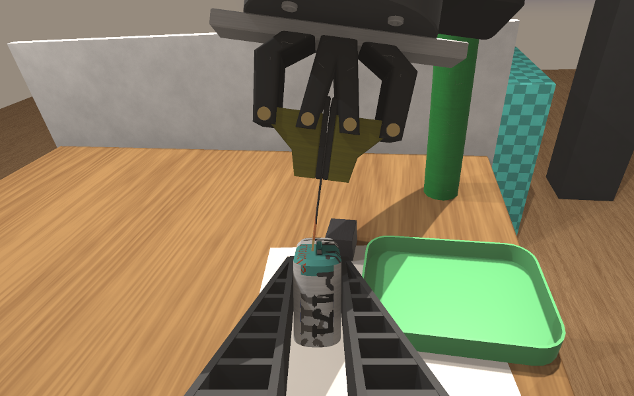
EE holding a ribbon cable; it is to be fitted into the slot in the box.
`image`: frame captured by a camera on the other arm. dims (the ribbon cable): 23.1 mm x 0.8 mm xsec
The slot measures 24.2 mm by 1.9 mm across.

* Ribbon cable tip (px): (312, 243)
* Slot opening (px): (319, 247)
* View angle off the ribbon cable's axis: 77°
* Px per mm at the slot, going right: 2.5
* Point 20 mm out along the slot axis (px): (319, 197)
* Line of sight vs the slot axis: 77°
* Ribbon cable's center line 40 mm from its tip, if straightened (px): (313, 140)
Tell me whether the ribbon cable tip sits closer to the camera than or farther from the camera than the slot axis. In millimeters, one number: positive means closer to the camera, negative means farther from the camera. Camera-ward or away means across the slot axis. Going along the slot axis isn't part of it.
2
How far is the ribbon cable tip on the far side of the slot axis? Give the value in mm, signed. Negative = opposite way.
-2
